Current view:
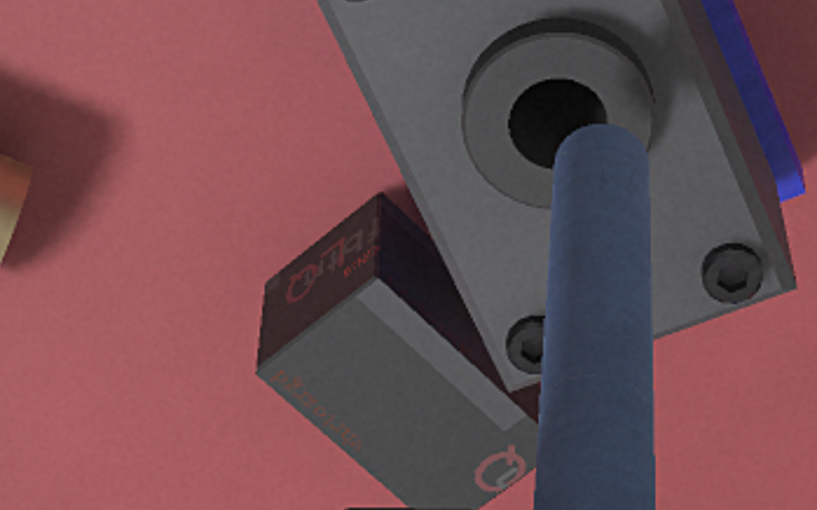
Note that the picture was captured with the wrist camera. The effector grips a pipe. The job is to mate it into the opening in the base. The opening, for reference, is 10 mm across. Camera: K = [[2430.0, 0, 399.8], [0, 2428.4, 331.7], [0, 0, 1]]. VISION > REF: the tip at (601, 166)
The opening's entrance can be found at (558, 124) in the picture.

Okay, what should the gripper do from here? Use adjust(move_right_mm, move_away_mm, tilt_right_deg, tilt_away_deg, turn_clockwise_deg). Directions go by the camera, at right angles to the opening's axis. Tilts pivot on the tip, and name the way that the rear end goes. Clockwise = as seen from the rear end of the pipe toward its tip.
adjust(-4.1, 1.1, 2, 0, 0)
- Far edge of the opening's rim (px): (560, 169)
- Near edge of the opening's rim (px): (556, 78)
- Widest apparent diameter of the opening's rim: 100 px
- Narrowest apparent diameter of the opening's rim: 90 px
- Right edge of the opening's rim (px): (607, 121)
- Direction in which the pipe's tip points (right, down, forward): [0.08, -0.49, 0.87]
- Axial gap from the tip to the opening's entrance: 13 mm
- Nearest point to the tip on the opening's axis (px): (559, 179)
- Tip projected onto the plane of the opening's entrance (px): (598, 111)
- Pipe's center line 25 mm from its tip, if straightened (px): (609, 289)
